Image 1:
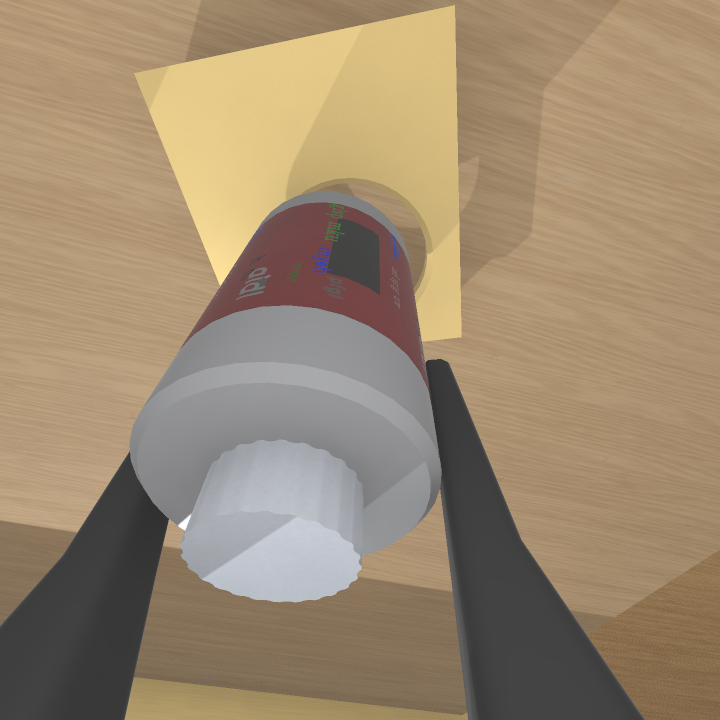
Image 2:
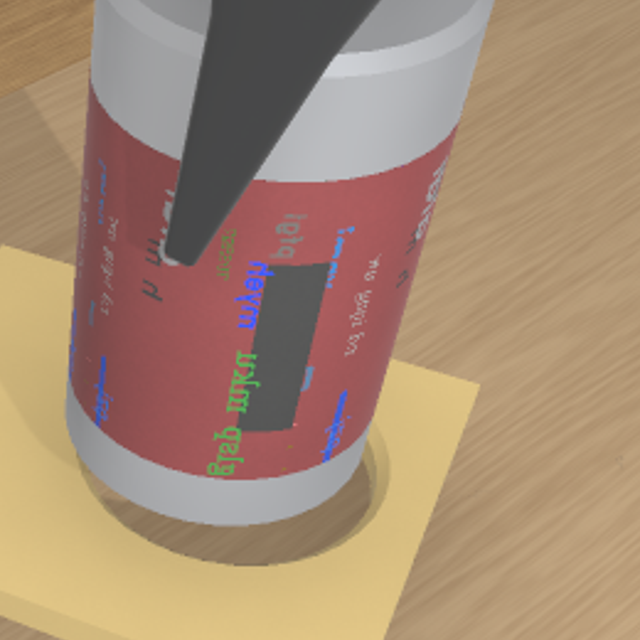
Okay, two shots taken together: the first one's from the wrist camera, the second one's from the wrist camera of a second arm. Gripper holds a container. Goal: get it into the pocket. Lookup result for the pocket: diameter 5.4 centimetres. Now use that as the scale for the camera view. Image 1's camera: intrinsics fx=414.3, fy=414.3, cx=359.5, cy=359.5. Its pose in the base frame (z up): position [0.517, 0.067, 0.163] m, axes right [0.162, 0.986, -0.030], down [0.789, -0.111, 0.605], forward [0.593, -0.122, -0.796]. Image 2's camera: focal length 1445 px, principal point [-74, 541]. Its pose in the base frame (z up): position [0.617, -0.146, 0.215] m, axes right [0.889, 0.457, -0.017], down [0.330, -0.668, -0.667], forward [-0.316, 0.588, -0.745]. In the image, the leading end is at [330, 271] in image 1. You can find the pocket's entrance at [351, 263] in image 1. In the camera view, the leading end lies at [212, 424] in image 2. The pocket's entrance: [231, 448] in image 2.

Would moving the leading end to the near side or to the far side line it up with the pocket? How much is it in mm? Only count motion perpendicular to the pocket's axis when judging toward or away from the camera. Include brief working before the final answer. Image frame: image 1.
Image 1: leading end at [330, 271], pocket at [351, 263]
Image 2: leading end at [212, 424], pocket at [231, 448]
Let g be the gap along the axis, d the offset away from image 1's camera, and s the offset to the right in image 1
s ≈ -6.9 mm
In image 1 it looks 3.3 mm out along the axis: 0.41 g + 0.91 d + 0.05 s = 3.3
In image 2 it looks 3.7 mm out along the axis: 0.72 g - 0.35 d + 0.59 s = 3.7
Solving: g = 10.5 mm, d = -0.7 mm
Answer: far side, 0.7 mm

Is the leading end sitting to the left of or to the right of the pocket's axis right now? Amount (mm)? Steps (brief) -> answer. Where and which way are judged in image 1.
Leading end at [330, 271], pocket at [351, 263]
Gap along the axis ≈ 10.4 mm
Pushed straight in, it lands at [332, 258]
Its miss has a component of 19.4 px left
Scale that way ≈ 2.81 px/mm
Offset = 19.4 / 2.81 = 6.9 mm
Answer: left, 6.9 mm
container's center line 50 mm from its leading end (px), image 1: [311, 362]
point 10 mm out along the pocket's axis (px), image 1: [350, 276]
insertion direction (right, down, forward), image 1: [0.03, -0.60, 0.80]
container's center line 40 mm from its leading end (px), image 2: [245, 241]
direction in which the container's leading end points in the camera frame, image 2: [0.02, 0.67, 0.74]
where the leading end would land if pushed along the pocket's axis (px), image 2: [204, 465]

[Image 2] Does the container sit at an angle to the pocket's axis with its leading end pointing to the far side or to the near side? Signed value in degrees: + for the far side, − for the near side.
0
